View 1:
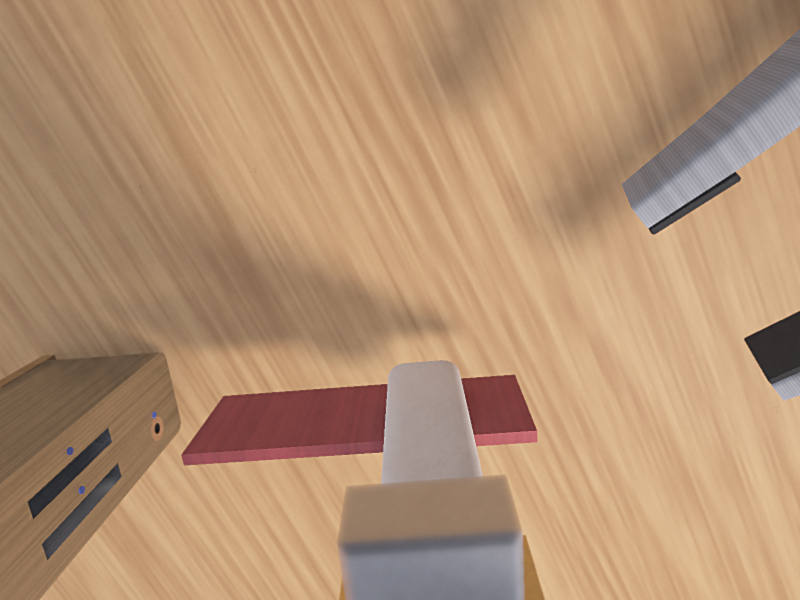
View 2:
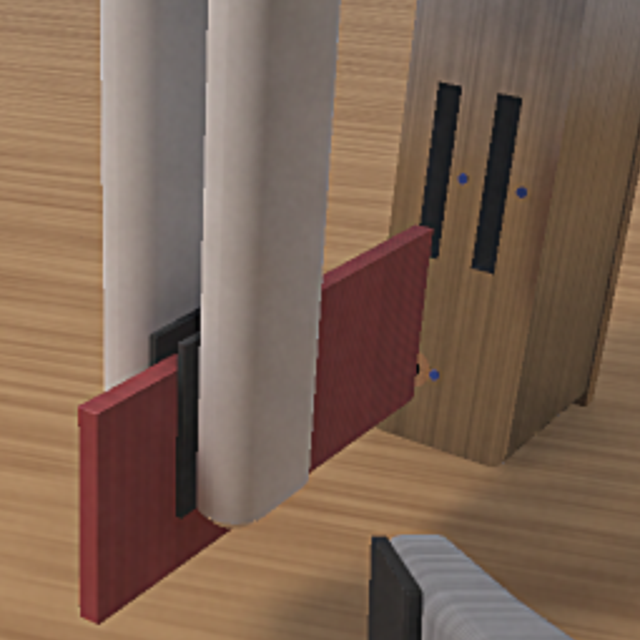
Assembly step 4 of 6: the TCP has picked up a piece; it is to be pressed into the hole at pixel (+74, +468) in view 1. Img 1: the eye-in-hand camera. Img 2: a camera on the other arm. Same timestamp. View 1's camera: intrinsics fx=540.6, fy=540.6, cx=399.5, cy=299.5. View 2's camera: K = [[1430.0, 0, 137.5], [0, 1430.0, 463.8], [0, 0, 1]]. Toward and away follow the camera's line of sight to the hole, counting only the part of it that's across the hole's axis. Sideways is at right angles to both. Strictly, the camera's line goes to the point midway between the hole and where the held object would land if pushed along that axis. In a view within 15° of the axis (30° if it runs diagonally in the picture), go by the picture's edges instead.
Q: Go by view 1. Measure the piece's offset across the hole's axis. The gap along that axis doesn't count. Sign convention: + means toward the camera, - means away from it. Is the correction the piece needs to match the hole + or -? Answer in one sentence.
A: The correction is +.
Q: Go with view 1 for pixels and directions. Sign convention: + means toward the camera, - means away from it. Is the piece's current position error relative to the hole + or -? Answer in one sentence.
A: The error is -.
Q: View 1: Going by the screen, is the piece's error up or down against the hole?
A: The error is up on the screen.
